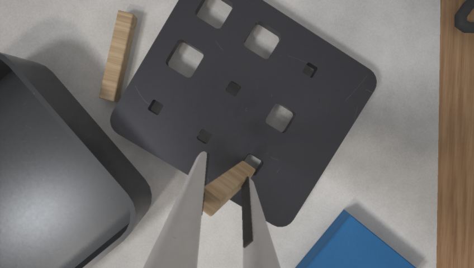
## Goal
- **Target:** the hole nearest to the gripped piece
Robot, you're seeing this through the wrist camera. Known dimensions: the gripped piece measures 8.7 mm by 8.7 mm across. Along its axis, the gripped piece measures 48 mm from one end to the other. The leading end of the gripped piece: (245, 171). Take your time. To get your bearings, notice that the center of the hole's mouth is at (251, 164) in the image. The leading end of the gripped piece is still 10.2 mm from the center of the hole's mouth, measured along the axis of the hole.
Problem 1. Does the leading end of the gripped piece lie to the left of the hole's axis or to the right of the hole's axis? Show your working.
Leading end at (245, 171), hole at (251, 164)
Gap along the axis ≈ 10.2 mm
Pushed straight in, it lands at (243, 167)
Its miss has a component of 7.9 px left
Scale that way ≈ 1.81 px/mm
Offset = 7.9 / 1.81 = 4.4 mm
So: Left

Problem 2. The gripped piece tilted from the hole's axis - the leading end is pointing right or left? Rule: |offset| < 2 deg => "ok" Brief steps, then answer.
Leading end at (245, 171)
30 mm back along its center line: (224, 187)
If it were straight, that would be at (249, 184)
The difference has a component of 25.0 px left
At about 2.35 px/mm, that's 25.0 / 2.35 = 10.6 mm
Its rear end leans asin(10.6 / 30) = 21° that way, so its leading end points right
So: Right

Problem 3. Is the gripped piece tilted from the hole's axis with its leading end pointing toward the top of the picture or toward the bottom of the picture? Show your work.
Leading end at (245, 171)
30 mm back along its center line: (224, 187)
If it were straight, that would be at (249, 184)
The difference has a component of 4.1 px toward the bottom of the picture
At about 2.32 px/mm, that's 4.1 / 2.32 = 1.8 mm
Its rear end leans asin(1.8 / 30) = 3° that way, so its leading end points toward the top of the picture
So: Up

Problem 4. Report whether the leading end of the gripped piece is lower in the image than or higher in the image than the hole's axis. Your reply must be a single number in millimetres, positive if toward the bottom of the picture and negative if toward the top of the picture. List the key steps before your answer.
Leading end at (245, 171), hole at (251, 164)
Gap along the axis ≈ 10.2 mm
Pushed straight in, it lands at (243, 167)
Its miss has a component of 2.9 px toward the bottom of the picture
Scale that way ≈ 1.79 px/mm
Offset = 2.9 / 1.79 = 1.6 mm
So: 1.6

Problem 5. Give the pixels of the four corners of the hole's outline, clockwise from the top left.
(248, 153), (263, 162), (254, 176), (240, 167)

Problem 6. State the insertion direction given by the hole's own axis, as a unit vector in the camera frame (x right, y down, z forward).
[-0.04, -0.07, 1.00]

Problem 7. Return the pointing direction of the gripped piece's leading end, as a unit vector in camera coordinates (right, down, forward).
[0.32, -0.12, 0.94]
